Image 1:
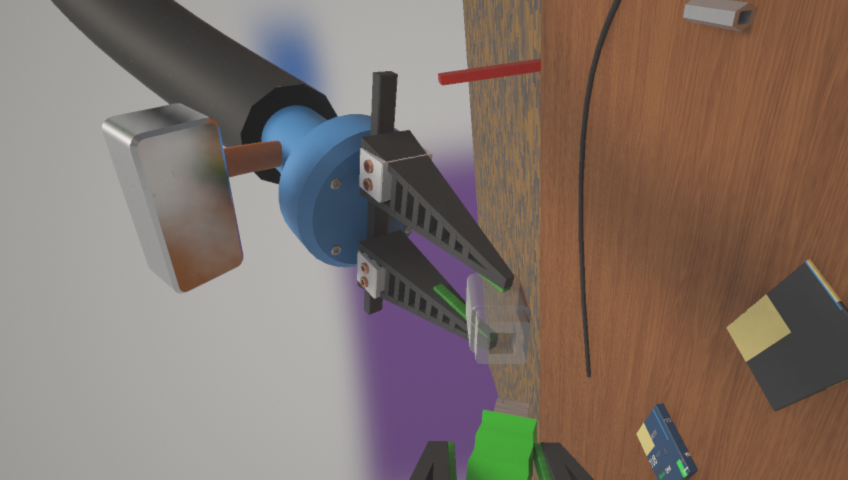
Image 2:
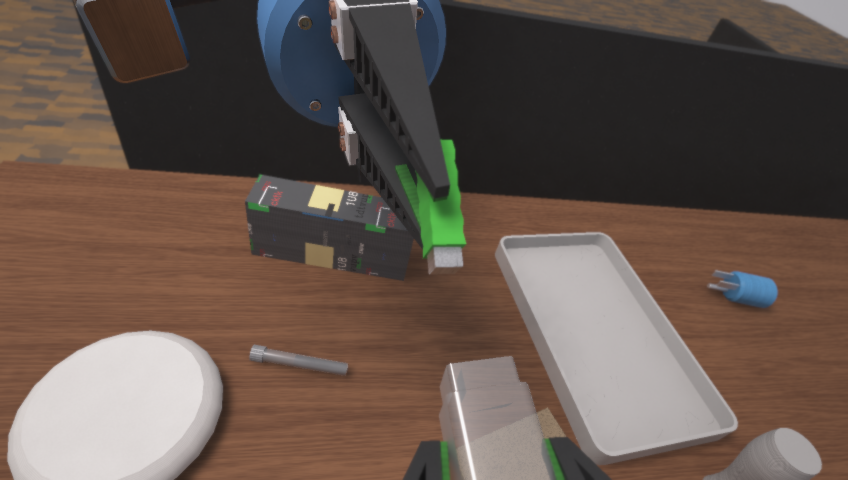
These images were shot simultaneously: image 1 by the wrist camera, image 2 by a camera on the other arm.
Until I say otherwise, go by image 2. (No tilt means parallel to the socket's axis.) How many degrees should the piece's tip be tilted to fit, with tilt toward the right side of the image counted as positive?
7°
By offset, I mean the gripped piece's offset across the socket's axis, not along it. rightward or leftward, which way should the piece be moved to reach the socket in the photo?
rightward
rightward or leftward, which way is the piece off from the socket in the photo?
leftward
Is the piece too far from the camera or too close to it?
Too close to the camera, by 1.7 mm.
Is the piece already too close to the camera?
Yes
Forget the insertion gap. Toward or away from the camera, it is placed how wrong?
Too much toward the camera
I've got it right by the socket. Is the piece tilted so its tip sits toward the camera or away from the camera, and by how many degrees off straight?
Tip away from the camera, 17°
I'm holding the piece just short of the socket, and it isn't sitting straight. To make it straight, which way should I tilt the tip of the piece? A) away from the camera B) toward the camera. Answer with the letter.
B
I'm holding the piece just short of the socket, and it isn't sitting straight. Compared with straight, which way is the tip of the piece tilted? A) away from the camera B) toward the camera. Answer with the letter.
A
